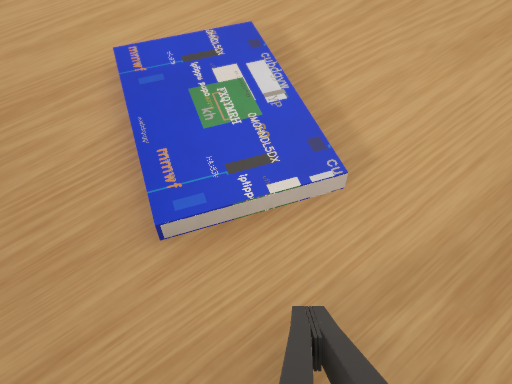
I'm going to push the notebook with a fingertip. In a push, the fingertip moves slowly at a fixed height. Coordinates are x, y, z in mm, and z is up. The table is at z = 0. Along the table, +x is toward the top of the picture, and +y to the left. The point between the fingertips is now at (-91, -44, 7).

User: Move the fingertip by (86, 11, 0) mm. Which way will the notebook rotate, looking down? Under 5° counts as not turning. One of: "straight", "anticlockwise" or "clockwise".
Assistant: anticlockwise
